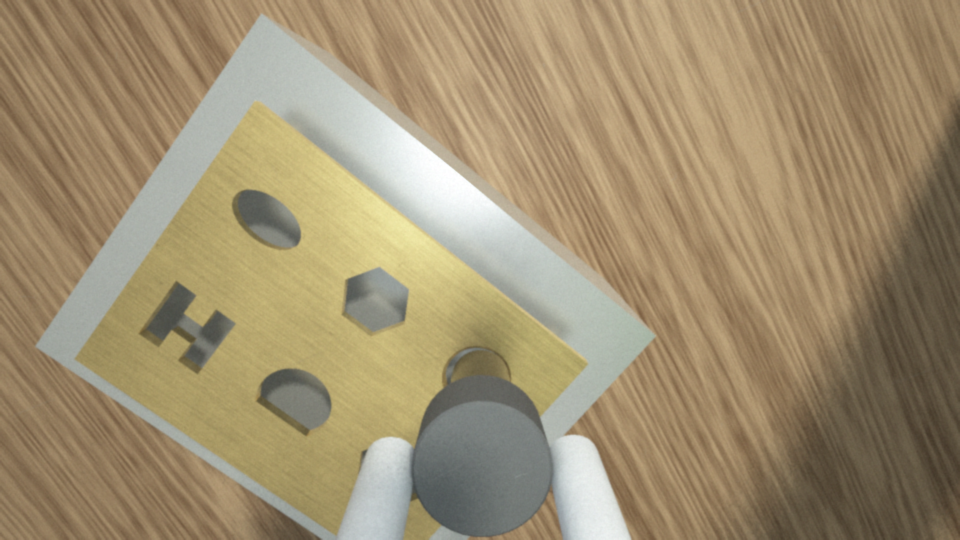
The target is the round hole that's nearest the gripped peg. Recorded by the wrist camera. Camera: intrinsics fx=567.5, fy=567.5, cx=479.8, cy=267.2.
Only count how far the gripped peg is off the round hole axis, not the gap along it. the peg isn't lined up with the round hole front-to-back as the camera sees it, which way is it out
forward, toward the camera
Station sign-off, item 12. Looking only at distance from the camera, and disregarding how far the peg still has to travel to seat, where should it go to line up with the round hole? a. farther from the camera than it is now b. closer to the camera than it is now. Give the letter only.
a
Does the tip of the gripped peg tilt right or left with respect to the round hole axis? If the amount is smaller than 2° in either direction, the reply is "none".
none
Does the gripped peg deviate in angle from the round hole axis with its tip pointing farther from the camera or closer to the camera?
farther
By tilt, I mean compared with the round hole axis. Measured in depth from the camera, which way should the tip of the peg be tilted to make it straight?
Toward the camera
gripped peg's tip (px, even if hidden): (480, 375)
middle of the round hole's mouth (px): (476, 378)
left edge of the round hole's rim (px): (445, 378)
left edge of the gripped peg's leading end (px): (459, 375)
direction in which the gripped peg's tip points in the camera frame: [-0.01, -0.10, 1.00]
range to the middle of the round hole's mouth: 15.2 cm
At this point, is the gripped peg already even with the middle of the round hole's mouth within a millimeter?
yes
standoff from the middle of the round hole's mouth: 0.8 mm
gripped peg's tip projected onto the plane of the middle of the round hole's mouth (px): (480, 374)
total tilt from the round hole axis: 7°
